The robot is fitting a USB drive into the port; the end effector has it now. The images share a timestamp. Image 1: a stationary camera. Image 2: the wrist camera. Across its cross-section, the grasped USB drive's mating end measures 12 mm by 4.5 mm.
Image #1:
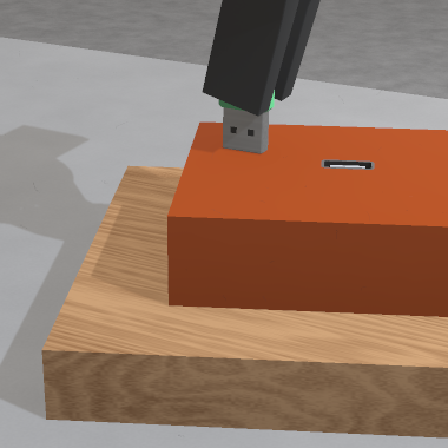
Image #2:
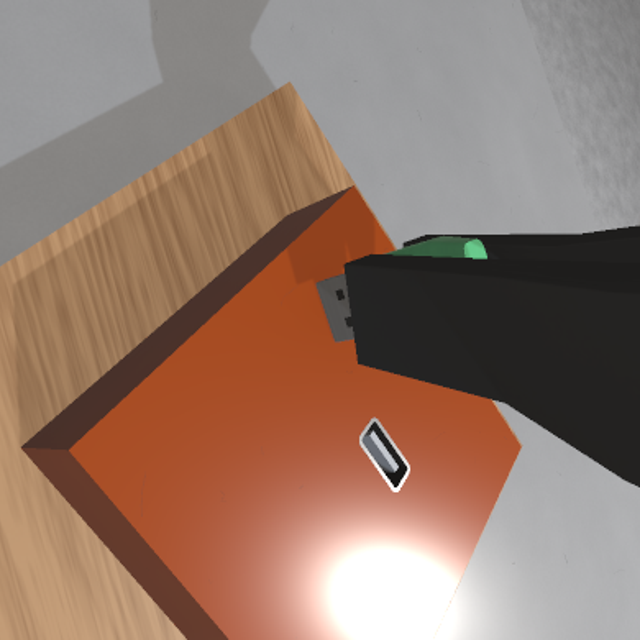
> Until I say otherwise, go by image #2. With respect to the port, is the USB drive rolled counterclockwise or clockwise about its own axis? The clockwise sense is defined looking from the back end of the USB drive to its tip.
Clockwise

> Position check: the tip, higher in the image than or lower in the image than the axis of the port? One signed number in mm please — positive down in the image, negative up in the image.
-28.2

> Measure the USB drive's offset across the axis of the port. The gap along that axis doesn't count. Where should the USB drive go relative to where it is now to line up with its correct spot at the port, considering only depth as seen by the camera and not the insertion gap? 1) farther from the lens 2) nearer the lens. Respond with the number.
1

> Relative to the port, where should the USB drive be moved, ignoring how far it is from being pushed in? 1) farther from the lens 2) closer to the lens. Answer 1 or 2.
1

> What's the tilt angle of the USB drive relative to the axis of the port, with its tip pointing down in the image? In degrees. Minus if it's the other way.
0.5

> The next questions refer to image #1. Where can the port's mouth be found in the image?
(347, 164)

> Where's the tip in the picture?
(245, 149)

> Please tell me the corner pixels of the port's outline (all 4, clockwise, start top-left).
(324, 160), (371, 162), (371, 168), (323, 167)

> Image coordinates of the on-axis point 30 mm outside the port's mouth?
(352, 55)

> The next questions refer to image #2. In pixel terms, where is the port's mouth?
(385, 454)

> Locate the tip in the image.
(332, 309)

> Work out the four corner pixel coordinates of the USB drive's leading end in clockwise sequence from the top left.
(314, 283), (330, 277), (349, 335), (334, 343)

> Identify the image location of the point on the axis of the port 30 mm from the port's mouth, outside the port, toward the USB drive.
(520, 459)

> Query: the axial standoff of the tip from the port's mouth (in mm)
0.2

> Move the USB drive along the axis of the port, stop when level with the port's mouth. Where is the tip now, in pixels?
(331, 310)

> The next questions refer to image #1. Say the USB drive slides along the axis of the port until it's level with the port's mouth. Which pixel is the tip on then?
(245, 149)
